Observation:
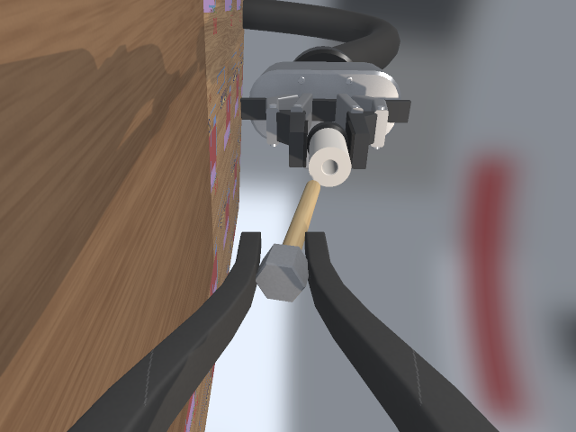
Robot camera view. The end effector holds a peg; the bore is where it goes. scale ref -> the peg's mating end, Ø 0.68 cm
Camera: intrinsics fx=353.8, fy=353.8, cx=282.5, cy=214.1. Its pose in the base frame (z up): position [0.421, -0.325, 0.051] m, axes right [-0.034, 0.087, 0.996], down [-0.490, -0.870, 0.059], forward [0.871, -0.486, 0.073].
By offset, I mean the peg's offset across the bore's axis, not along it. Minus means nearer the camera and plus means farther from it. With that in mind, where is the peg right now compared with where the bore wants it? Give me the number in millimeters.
+7.3 mm
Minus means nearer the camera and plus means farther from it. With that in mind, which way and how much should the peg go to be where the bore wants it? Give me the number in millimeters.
-7.3 mm
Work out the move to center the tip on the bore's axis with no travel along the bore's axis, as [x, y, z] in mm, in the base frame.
[-0.7, 8.6, 6.4]
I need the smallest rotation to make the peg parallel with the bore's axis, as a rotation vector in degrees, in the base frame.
[0, 8, 0]
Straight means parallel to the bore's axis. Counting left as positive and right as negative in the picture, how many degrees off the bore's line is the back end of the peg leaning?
7.9°
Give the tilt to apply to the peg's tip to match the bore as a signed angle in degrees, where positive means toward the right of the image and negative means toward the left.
-7.9°
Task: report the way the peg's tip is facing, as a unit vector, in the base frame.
[0.97, 0.01, 0.25]
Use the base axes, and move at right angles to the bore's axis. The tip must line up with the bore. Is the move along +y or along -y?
+y
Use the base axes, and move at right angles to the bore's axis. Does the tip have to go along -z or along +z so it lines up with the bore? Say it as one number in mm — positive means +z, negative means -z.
6.4
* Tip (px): (313, 186)
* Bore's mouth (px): (329, 167)
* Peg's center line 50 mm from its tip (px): (292, 246)
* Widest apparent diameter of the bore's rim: 16 px
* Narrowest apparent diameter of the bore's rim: 14 px
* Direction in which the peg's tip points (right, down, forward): [0.21, -0.47, 0.86]
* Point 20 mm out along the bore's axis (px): (331, 185)
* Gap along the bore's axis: 3.9 mm
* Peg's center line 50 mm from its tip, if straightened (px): (312, 249)
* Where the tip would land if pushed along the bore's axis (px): (313, 183)
